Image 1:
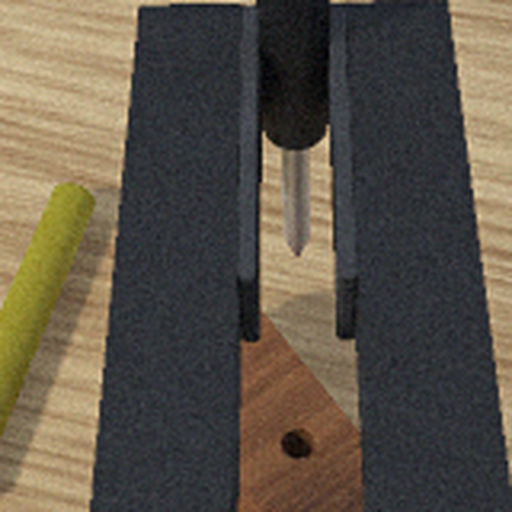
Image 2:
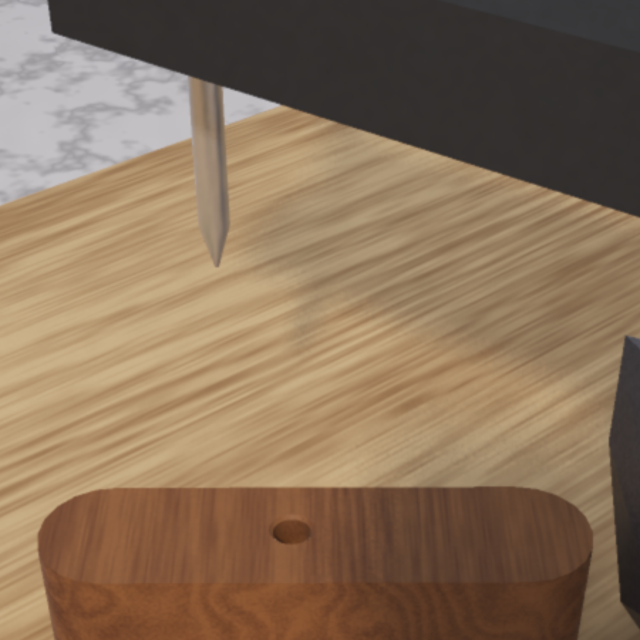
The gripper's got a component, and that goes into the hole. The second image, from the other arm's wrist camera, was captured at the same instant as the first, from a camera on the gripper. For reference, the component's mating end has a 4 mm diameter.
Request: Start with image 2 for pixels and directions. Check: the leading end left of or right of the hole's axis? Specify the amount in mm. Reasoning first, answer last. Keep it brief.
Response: Leading end at [216, 266], hole at [291, 529]
Gap along the axis ≈ 39.6 mm
Pushed straight in, it lands at [231, 503]
Its miss has a component of 59.0 px left
Scale that way ≈ 6.87 px/mm
Offset = 59.0 / 6.87 = 8.6 mm
=> left, 8.6 mm
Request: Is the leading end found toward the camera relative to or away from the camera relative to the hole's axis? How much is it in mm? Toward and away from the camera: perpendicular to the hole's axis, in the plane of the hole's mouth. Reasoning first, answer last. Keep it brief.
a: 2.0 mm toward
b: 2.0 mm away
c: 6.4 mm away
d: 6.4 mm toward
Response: Image 2: leading end at [216, 266], hole at [291, 529]
Image 1: leading end at [297, 256], hole at [298, 442]
Let g be the gap along the axis, d the offset away from image 2's camera, and s the offset to the right in image 2
s ≈ -8.6 mm
In image 2 it looks 33.9 mm out along the axis: 0.75 g + 0.66 d + 0.02 s = 33.9
In image 1 it looks -0.6 mm across the axis (right is positive): 0.77 d + 0.64 s = -0.6
Solving: g = 39.8 mm, d = 6.4 mm
=> c
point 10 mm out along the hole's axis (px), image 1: [298, 414]
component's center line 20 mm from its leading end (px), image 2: [207, 119]
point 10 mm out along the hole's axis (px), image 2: [290, 475]
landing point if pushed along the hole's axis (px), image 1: [295, 384]
